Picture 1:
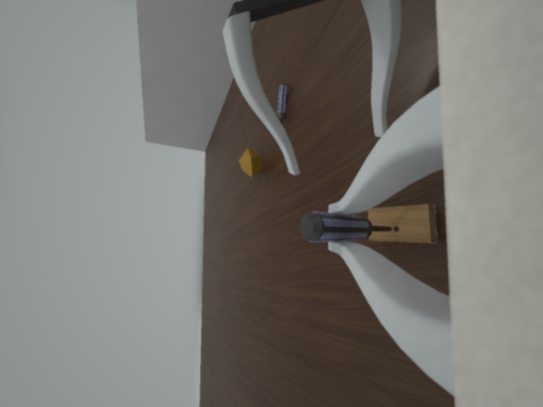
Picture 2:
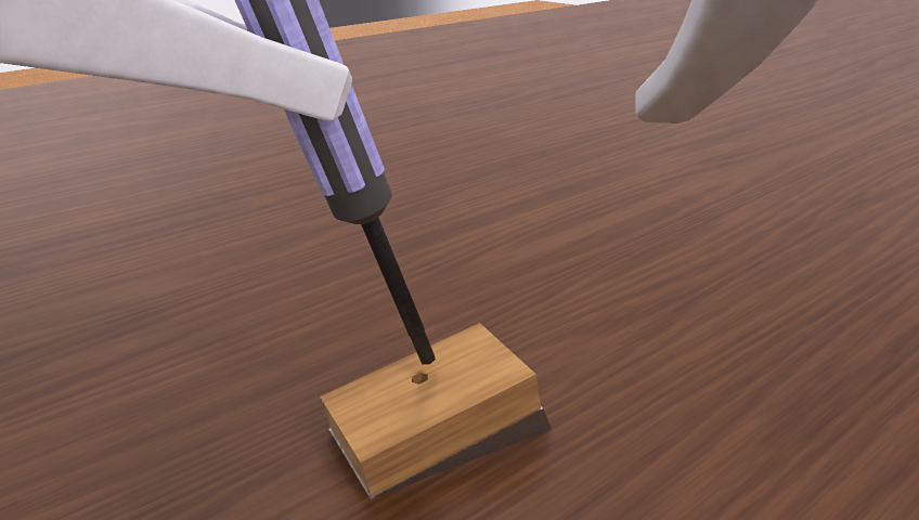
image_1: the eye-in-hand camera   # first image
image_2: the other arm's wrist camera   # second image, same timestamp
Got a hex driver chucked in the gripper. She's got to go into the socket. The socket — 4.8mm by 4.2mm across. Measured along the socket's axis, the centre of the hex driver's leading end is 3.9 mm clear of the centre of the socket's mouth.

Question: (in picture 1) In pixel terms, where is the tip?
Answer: [389, 229]

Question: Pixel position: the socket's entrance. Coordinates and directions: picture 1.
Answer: [396, 228]

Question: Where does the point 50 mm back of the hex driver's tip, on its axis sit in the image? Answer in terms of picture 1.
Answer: [361, 228]

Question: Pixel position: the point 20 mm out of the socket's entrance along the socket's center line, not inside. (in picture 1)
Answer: [383, 228]

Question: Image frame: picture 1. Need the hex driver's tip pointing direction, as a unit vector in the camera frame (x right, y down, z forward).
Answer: [0.72, 0.09, 0.69]

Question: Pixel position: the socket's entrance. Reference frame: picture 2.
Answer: [419, 377]

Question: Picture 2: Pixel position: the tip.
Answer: [428, 360]

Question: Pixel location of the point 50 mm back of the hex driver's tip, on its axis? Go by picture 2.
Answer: [360, 199]

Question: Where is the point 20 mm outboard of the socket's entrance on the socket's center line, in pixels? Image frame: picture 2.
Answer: [404, 315]

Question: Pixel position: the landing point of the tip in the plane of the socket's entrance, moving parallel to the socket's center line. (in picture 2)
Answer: [431, 371]

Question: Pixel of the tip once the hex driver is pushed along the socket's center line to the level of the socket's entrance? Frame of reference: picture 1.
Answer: [391, 229]

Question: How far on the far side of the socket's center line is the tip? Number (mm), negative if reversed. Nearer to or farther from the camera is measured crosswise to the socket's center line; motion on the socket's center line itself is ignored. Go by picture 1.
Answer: +3.5

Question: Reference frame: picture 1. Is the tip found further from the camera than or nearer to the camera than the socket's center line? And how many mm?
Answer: further, 3.5 mm

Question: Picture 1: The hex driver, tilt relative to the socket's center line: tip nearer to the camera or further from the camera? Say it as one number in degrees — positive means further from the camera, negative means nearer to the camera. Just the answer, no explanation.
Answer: +8

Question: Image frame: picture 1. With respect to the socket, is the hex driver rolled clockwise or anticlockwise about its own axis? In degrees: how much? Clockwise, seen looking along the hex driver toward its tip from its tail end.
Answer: anticlockwise, 11 degrees

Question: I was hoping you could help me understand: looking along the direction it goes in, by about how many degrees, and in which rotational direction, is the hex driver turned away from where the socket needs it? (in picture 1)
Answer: 11° counterclockwise
